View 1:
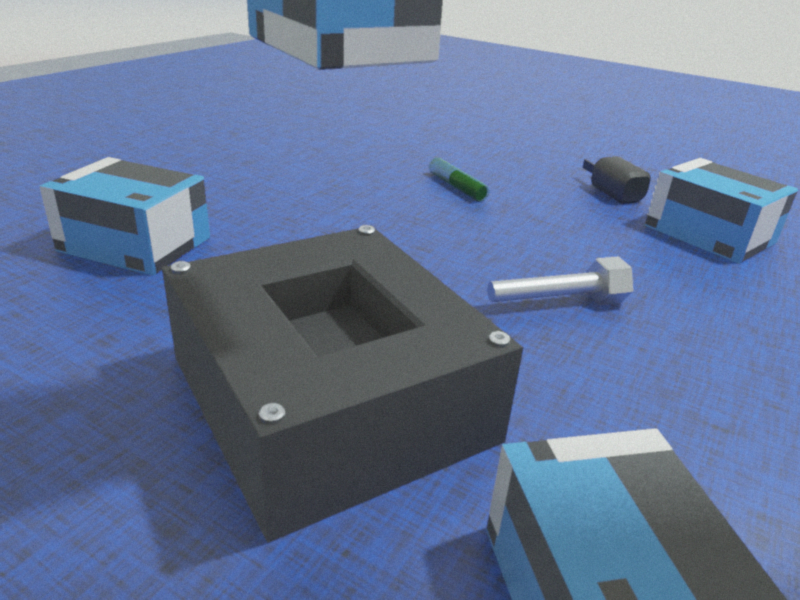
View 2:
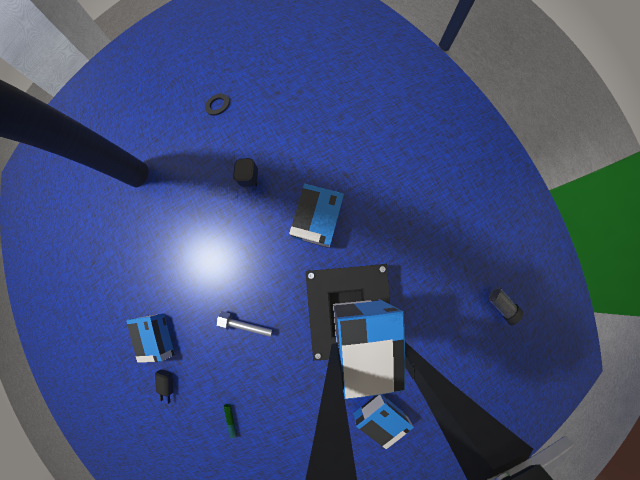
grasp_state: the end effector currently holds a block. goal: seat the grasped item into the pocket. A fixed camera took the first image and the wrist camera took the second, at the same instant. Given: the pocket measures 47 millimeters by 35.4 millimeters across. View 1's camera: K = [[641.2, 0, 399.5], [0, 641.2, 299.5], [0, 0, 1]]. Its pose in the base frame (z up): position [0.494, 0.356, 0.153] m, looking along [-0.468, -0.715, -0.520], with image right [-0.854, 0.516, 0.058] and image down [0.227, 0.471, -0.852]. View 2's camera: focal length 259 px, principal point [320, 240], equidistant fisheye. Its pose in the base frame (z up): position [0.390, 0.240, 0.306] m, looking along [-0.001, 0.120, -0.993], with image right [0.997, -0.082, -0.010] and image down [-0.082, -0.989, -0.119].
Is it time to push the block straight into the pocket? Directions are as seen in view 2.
Yes. It's lined up and straight, so push it straight in.
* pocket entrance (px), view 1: [336, 301]
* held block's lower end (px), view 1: [338, 49]
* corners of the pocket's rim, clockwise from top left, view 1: [260, 281], [351, 261], [419, 324], [318, 353]
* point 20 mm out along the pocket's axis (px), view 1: [337, 248]
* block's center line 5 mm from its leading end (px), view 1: [338, 29]
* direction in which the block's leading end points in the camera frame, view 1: [-0.05, 0.86, 0.52]
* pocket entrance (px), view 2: [348, 313]
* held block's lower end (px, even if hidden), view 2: [358, 331]
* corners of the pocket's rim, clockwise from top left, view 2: [329, 293], [363, 289], [366, 333], [332, 337]
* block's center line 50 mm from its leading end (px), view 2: [370, 352]
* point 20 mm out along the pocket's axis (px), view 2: [350, 317]
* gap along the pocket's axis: 79.6 mm
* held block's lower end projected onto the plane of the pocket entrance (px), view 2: [348, 314]
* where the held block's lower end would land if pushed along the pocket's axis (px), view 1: [336, 301]
